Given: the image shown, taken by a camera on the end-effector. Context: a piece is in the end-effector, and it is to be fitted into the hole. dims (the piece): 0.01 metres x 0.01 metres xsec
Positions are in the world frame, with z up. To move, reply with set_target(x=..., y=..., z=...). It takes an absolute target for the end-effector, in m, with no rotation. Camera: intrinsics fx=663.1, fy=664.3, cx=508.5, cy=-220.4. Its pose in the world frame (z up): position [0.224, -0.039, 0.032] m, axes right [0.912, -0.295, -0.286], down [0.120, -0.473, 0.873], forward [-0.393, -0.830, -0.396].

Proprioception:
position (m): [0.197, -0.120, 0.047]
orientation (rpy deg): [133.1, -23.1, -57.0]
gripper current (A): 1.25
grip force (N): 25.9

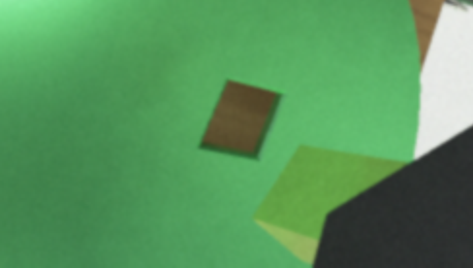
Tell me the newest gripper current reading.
1.25 A
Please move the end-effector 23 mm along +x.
set_target(x=0.220, y=-0.120, z=0.047)
